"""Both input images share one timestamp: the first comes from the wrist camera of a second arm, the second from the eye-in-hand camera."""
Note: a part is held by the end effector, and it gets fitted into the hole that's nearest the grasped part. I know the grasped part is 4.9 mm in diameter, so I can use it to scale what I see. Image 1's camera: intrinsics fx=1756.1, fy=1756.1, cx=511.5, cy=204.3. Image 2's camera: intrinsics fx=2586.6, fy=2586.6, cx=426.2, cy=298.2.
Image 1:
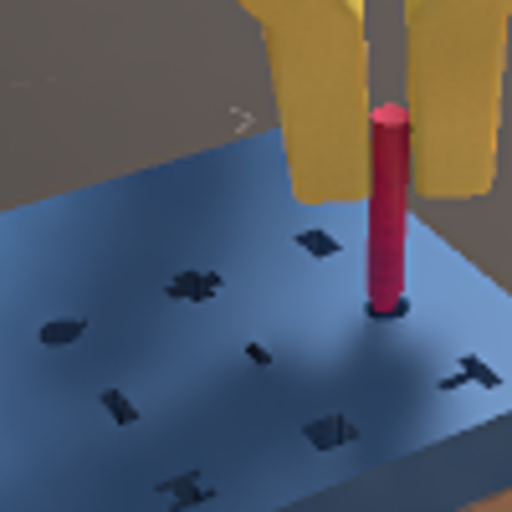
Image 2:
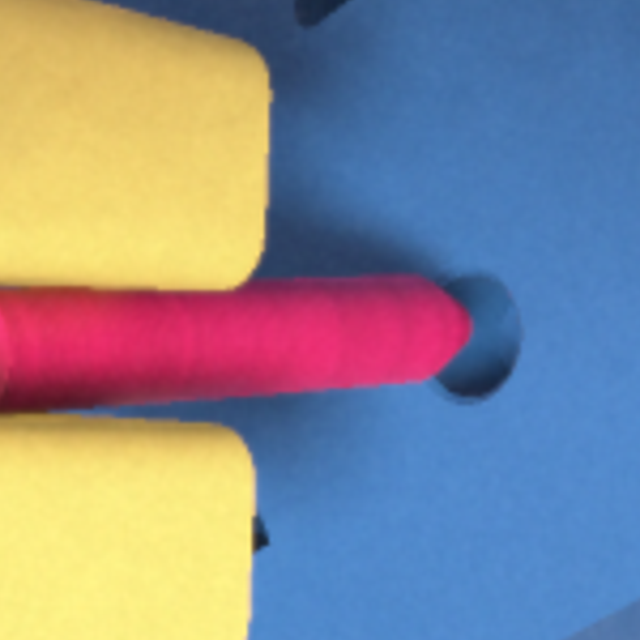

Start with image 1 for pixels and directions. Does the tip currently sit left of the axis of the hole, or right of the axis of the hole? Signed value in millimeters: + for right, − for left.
-0.4
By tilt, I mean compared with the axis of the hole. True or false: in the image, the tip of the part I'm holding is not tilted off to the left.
False
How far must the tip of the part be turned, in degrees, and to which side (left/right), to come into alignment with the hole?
4 degrees, right
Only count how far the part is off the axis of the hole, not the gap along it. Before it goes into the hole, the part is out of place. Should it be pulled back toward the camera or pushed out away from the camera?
Pushed out
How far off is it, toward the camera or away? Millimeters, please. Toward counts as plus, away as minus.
+0.7 mm
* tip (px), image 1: (383, 308)
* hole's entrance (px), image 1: (386, 306)
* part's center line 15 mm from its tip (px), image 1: (387, 212)
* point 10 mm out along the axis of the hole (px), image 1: (383, 243)
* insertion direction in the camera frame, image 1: [0.00, 0.85, 0.52]
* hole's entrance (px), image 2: (465, 335)
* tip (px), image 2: (451, 326)
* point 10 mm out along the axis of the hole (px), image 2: (326, 327)
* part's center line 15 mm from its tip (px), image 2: (227, 338)
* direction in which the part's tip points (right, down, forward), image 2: [0.64, -0.03, 0.77]
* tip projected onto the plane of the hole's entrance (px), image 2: (454, 326)
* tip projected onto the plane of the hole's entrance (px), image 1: (383, 309)
